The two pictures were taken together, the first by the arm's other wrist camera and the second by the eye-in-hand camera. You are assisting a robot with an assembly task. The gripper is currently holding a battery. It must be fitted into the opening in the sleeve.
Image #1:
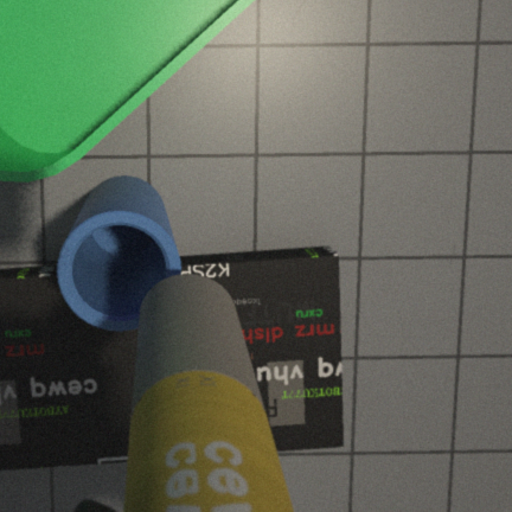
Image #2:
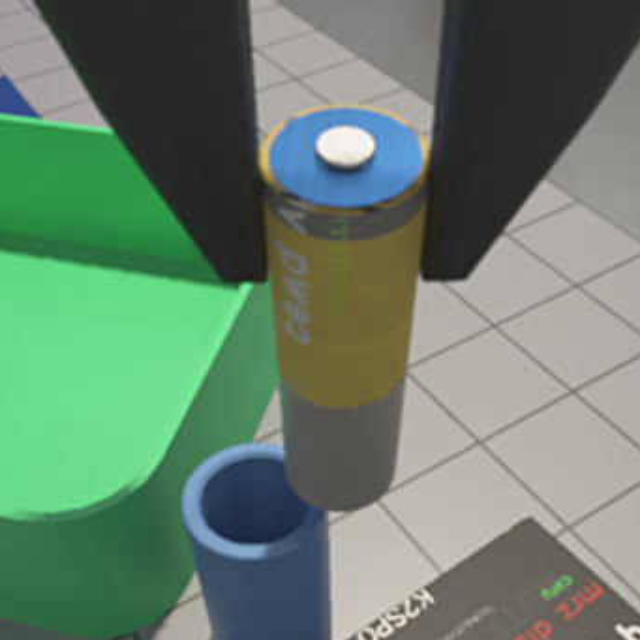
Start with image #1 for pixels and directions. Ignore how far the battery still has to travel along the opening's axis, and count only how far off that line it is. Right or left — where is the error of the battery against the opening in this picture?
Right
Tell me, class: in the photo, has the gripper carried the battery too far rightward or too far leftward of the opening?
It has carried it too far rightward.
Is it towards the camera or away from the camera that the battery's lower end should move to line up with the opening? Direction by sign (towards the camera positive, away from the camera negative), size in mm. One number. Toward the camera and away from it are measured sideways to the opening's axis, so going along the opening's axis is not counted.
9.0
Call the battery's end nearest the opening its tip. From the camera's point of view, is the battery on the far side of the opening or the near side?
The far side
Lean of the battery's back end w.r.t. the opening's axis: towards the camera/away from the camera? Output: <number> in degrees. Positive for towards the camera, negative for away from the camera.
-6.0
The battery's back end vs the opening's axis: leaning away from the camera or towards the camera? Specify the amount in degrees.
Away, 6.0 deg
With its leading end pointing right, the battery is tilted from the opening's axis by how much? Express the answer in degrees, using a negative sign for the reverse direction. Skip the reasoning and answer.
3.6
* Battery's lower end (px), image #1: [187, 317]
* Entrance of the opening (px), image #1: [119, 272]
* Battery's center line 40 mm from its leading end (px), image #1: [203, 476]
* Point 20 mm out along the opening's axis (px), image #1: [115, 308]
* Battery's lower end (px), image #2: [340, 465]
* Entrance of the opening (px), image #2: [255, 496]
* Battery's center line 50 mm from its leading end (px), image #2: [343, 273]
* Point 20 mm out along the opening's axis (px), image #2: [245, 427]
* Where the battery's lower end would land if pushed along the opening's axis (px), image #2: [341, 488]
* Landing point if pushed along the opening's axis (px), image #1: [184, 304]
